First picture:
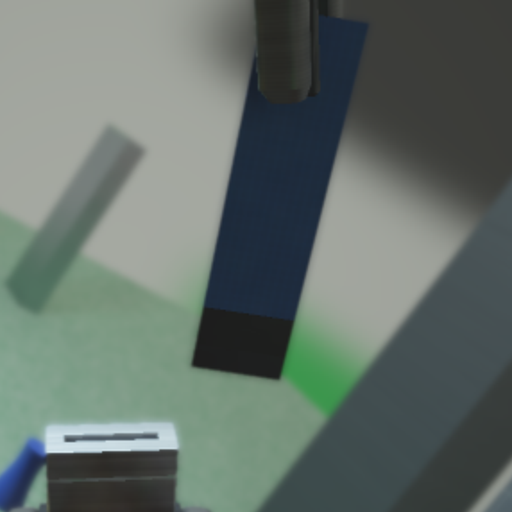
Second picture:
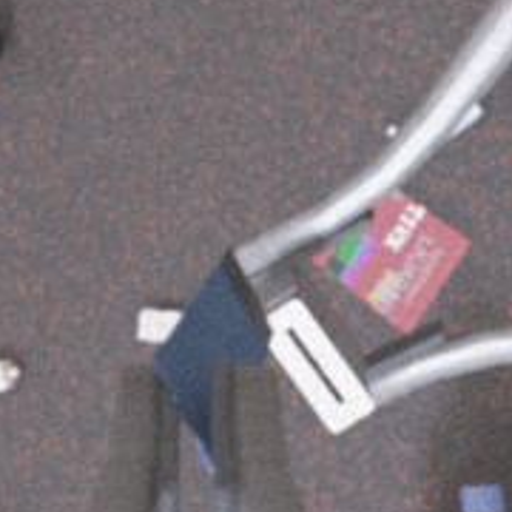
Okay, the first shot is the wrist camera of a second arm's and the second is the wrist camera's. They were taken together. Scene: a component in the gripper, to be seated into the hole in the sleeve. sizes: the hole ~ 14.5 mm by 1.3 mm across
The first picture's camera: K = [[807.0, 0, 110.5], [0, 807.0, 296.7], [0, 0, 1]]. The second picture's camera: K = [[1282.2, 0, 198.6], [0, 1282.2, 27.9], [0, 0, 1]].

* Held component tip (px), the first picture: (235, 373)
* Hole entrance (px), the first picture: (111, 437)
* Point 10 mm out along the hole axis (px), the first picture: (111, 382)
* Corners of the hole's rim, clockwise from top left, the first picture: (65, 436), (156, 433), (157, 438), (65, 440)
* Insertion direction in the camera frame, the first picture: [-0.01, 0.91, 0.42]
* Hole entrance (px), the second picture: (315, 366)
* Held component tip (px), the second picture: (252, 290)
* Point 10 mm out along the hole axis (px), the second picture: (318, 393)
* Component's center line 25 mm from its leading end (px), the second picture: (224, 340)
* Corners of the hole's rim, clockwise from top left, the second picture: (284, 331), (291, 326), (346, 401), (339, 406)
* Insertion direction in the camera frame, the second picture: [0.05, -0.13, 0.99]
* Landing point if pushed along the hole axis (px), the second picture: (253, 263)
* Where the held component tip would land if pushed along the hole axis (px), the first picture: (229, 439)
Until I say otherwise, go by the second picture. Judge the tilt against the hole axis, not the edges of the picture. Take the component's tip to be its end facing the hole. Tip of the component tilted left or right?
Right
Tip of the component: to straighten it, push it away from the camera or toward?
Toward
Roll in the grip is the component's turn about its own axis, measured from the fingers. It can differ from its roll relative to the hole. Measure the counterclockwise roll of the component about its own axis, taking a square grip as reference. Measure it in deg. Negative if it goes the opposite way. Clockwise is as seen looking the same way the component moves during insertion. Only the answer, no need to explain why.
29
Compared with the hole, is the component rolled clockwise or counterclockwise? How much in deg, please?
7° clockwise
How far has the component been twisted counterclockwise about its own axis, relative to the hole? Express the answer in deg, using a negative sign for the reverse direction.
-7
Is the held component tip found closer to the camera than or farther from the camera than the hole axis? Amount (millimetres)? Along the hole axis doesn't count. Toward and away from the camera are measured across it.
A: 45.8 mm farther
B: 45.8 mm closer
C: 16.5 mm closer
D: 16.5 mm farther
C
